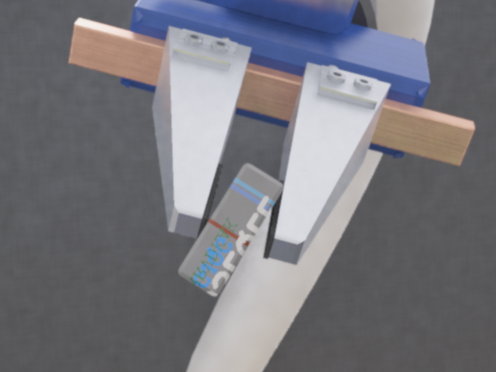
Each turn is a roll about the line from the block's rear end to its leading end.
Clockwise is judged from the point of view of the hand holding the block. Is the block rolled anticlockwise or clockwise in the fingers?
anticlockwise
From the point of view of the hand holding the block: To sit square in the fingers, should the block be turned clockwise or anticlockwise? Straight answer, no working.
clockwise
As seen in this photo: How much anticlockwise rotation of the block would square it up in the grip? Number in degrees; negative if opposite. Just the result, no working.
+17
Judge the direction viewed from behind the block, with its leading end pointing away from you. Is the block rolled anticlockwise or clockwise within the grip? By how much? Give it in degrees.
anticlockwise, 17°
